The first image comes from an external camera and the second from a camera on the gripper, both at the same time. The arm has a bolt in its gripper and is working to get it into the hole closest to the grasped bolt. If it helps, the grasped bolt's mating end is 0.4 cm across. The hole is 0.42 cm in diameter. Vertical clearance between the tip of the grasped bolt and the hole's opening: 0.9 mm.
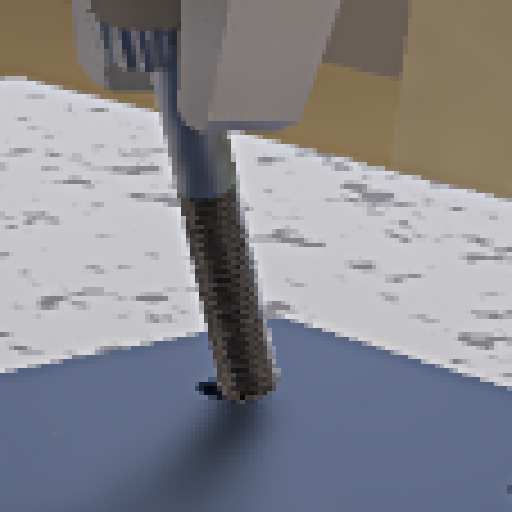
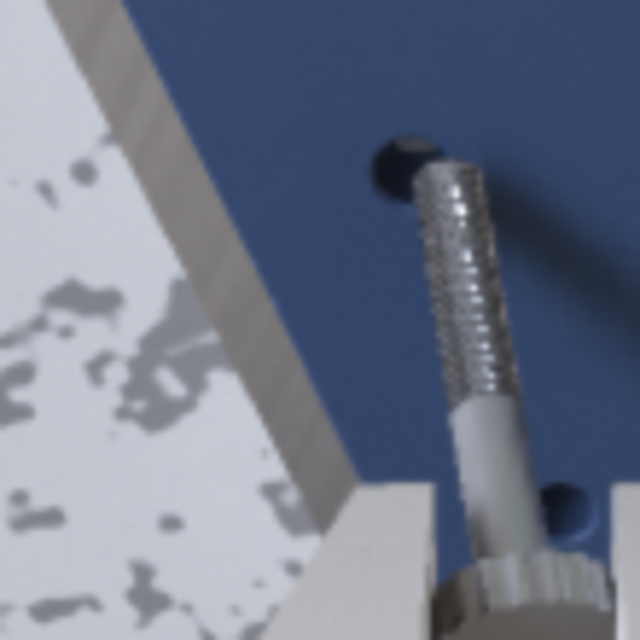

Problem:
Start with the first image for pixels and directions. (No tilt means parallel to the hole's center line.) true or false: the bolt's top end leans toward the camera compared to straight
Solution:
true
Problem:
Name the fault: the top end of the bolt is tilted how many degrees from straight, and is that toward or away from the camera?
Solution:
21 degrees toward the camera
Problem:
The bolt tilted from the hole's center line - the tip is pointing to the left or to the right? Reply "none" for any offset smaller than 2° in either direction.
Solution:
right
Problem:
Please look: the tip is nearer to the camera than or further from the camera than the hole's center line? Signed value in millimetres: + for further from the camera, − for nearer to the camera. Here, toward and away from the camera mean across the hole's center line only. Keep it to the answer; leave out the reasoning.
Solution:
-2
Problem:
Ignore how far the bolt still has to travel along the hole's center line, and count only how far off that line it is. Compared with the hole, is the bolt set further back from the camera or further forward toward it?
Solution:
Further forward
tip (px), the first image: (249, 385)
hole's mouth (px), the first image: (232, 390)
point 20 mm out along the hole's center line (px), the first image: (267, 93)
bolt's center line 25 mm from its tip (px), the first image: (180, 57)
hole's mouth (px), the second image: (412, 173)
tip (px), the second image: (447, 180)
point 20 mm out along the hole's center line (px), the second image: (394, 359)
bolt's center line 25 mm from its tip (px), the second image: (513, 566)
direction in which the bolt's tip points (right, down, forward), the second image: [-0.15, -0.83, 0.54]
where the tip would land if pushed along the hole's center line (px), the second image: (447, 173)
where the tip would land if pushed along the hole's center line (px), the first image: (248, 399)
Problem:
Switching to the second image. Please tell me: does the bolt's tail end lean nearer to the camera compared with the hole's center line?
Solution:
no
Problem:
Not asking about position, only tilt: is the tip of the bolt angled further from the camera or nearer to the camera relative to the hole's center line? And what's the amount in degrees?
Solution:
nearer, 23°
